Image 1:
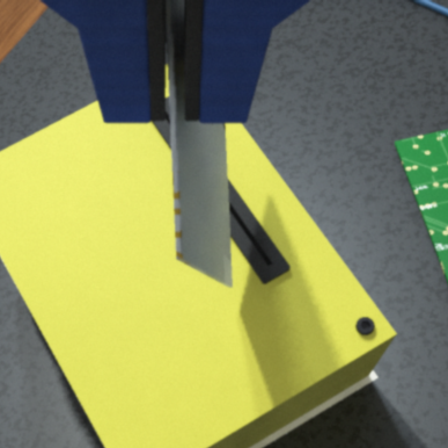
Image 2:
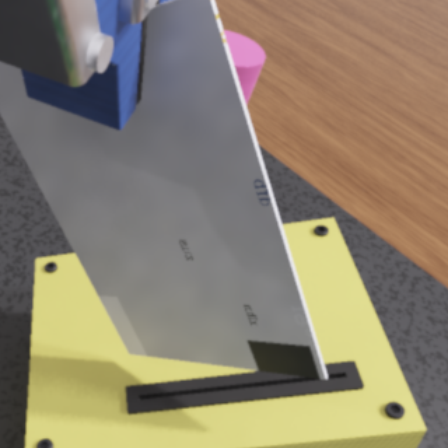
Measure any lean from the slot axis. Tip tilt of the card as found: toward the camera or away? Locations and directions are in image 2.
As found, the tip is tilted 12° toward the camera.
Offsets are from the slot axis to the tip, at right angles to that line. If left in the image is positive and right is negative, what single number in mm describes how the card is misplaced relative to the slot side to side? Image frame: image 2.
+6 mm
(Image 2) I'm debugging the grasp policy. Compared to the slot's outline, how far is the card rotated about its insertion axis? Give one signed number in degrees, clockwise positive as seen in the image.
30°
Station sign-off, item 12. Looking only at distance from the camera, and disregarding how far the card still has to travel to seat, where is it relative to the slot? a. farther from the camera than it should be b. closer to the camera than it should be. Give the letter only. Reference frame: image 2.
b
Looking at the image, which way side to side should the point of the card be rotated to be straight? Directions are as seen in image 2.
Left
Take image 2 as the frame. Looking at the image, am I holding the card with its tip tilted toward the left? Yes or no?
No
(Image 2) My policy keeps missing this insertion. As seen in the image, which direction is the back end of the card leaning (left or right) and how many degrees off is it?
Left, 16 degrees
